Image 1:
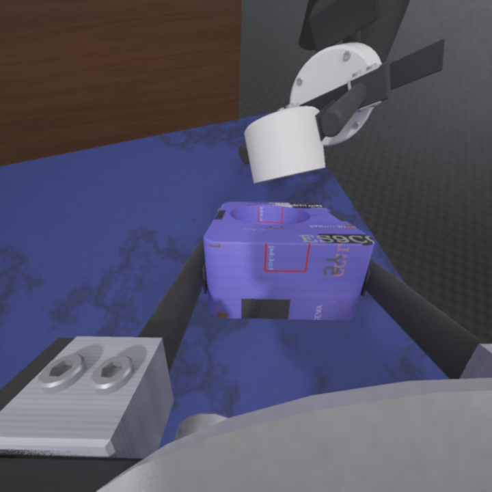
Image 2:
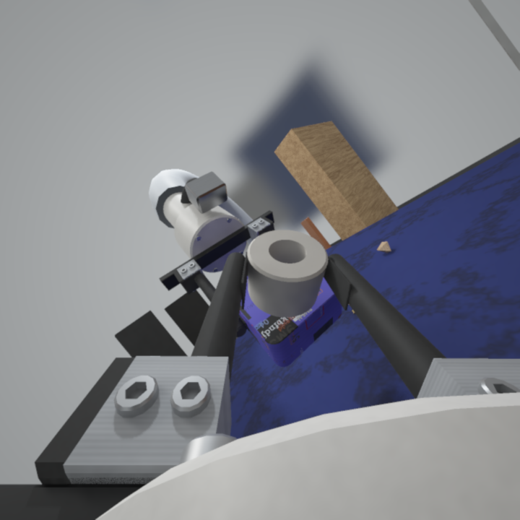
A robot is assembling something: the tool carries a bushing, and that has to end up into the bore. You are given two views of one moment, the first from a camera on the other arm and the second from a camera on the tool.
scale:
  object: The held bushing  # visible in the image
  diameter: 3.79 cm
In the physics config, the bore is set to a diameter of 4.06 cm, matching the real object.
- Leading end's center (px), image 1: (288, 175)
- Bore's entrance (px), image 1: (269, 213)
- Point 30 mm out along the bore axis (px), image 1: (272, 148)
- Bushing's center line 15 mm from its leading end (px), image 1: (283, 146)
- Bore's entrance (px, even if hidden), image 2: (284, 283)
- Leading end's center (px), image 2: (282, 287)
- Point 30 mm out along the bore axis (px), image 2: (275, 249)
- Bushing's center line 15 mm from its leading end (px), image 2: (285, 268)
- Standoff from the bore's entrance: 17.2 mm
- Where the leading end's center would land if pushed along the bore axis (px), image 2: (287, 305)
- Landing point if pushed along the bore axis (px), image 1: (285, 207)

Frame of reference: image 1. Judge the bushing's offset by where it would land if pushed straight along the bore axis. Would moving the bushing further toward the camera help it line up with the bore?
Yes

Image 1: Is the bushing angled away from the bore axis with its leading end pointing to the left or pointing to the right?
Right

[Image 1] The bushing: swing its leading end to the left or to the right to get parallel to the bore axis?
Left

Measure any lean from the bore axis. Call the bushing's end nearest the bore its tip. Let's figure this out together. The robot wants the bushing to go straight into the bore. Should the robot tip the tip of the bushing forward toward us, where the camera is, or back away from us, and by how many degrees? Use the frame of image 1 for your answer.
Back away from us, 6 degrees.

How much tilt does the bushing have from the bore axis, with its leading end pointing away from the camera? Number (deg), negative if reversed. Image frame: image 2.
0
